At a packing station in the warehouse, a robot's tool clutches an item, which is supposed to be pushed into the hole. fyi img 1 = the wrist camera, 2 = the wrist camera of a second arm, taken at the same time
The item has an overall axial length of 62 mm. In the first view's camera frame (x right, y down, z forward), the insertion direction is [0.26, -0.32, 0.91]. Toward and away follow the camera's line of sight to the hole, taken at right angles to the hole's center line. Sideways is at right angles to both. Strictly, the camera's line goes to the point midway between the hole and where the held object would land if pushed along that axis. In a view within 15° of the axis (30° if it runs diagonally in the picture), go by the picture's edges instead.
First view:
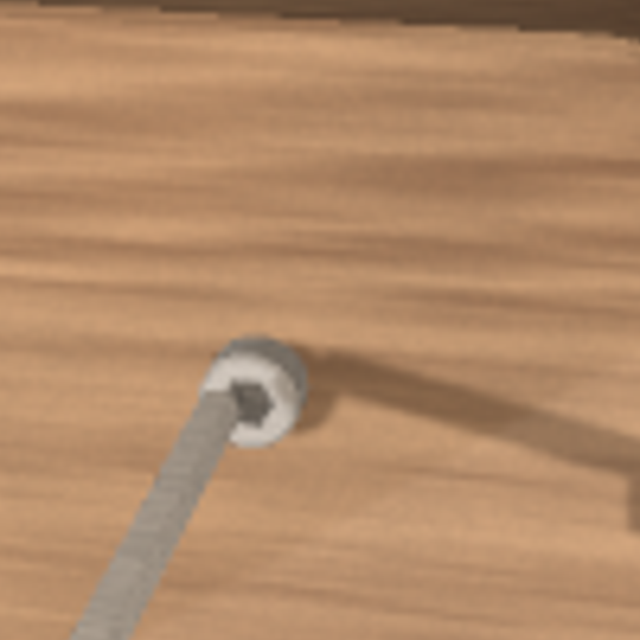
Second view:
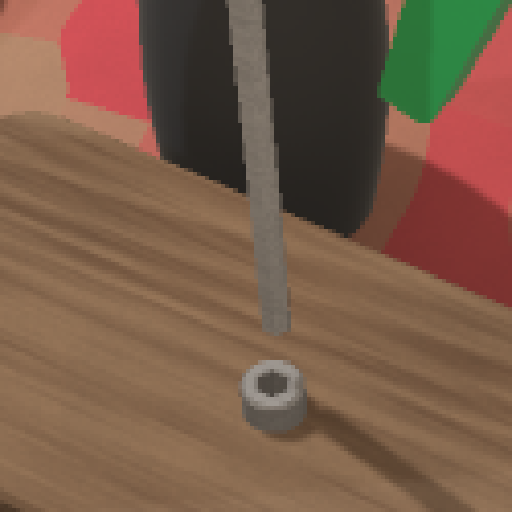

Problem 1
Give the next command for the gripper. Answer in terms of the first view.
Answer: Shift the item 2 mm right and 2 mm away from the camera. Then guide it straight in.
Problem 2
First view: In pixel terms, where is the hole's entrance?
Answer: [247, 404]
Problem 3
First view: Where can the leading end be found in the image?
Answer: [219, 408]
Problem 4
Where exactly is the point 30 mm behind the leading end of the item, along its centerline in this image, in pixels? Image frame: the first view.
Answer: [104, 629]
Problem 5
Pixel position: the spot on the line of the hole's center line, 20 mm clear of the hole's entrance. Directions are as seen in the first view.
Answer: [181, 528]
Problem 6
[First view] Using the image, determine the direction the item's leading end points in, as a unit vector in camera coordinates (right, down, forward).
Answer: [0.26, -0.35, 0.90]
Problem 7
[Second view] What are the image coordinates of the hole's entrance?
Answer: [272, 382]
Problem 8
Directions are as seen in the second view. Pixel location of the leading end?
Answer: [276, 325]
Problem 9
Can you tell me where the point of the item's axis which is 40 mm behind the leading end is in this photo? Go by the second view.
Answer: [247, 25]
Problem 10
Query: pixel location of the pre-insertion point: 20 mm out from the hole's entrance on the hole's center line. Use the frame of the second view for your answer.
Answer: [261, 251]
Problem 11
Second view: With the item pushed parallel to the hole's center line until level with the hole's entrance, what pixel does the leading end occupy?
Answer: [279, 366]
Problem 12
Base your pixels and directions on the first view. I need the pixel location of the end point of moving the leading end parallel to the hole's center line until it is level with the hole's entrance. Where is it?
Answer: [239, 372]
